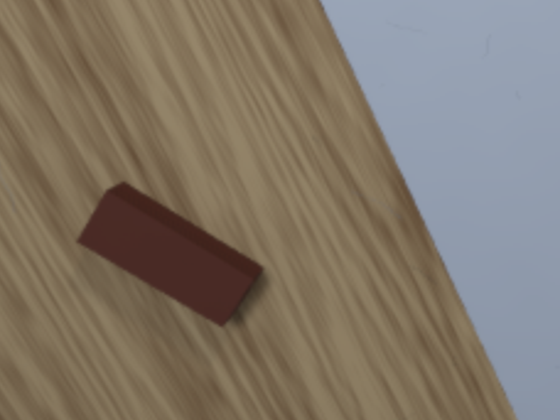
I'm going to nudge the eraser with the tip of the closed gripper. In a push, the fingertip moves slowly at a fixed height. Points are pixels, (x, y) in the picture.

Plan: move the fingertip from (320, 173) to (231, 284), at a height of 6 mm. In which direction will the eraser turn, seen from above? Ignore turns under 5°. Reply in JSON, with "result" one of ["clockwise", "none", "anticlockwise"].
{"result": "clockwise"}
